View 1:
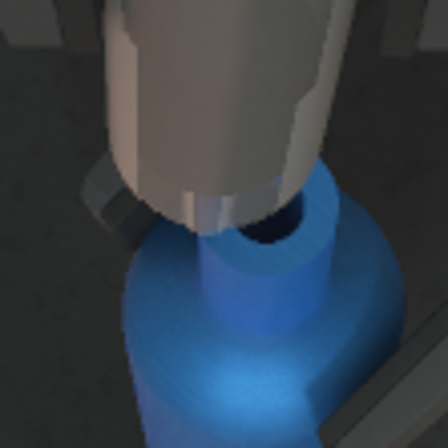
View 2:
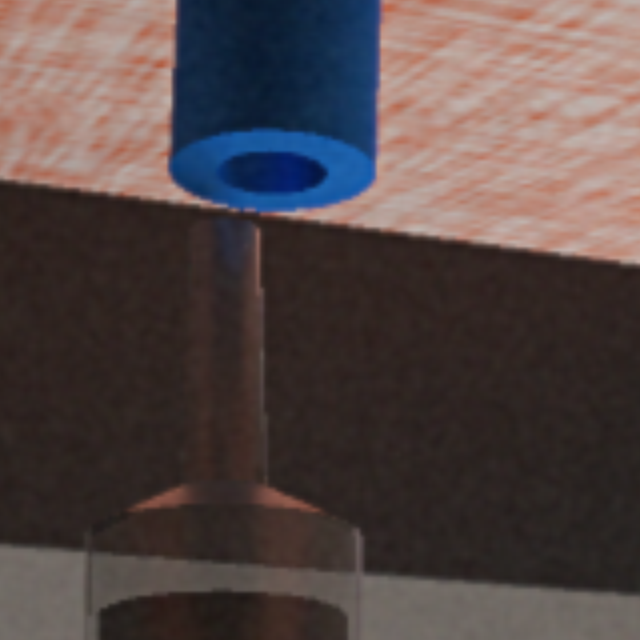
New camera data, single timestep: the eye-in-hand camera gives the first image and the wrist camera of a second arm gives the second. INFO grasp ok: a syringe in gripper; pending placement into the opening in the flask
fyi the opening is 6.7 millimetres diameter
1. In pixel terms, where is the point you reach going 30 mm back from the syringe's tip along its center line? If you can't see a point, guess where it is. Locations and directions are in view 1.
(221, 69)
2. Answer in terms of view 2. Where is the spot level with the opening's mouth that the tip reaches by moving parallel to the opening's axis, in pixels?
(225, 200)
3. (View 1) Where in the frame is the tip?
(207, 212)
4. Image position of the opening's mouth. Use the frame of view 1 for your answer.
(267, 206)
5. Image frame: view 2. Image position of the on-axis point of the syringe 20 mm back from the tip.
(223, 539)
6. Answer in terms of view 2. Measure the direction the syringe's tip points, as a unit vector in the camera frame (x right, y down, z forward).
[0.01, -0.98, 0.18]
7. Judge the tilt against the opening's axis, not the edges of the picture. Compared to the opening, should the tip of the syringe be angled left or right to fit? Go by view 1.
Right.
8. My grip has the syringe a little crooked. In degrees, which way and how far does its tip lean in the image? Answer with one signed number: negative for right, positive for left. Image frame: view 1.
2.9°
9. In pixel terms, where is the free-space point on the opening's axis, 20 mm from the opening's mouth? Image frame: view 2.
(259, 495)
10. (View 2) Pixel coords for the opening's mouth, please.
(271, 173)
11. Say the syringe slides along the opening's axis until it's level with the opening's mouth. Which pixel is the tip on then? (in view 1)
(207, 219)
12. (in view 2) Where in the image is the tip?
(224, 230)
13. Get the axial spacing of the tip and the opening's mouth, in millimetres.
2.0 mm
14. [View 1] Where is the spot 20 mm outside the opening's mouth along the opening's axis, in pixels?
(271, 117)
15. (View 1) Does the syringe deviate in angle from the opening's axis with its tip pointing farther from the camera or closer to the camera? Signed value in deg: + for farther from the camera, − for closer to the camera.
0.1
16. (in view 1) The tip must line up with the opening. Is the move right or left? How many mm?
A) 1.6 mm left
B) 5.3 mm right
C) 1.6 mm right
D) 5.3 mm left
B
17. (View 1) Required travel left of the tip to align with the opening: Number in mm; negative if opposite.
-5.3
